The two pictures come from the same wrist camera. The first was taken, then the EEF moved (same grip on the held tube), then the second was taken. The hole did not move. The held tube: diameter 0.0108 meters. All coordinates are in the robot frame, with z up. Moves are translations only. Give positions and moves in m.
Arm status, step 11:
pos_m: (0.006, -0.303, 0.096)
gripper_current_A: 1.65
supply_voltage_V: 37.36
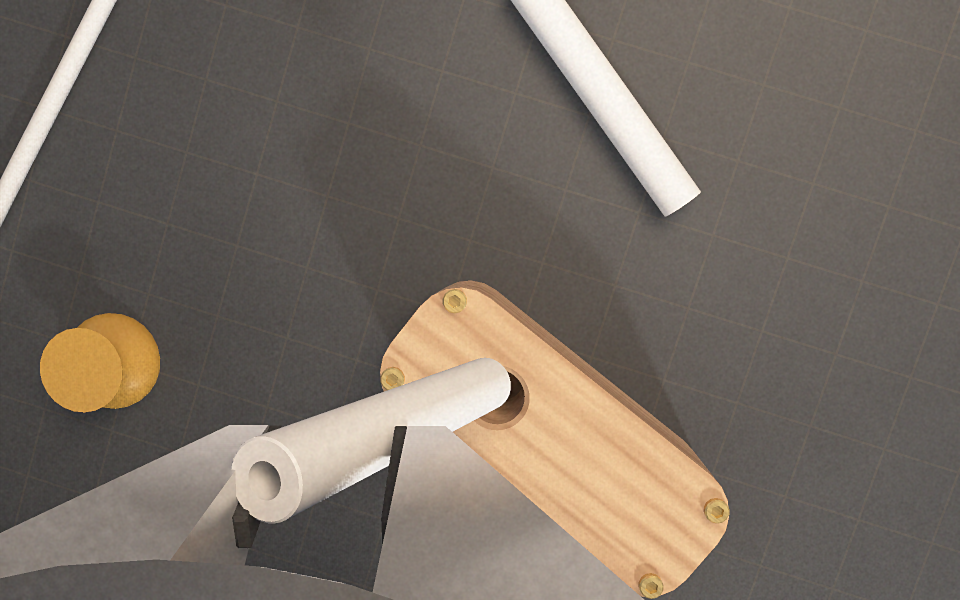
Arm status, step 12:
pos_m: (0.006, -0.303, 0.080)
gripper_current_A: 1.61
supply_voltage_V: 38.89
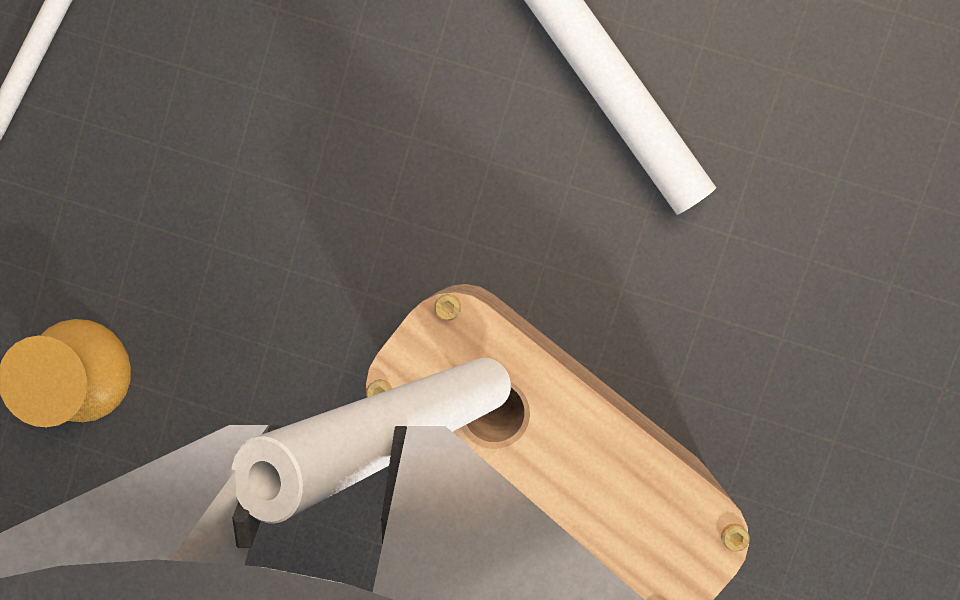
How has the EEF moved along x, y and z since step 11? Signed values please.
(0.000, 0.000, -0.016)
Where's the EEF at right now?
(0.006, -0.303, 0.080)
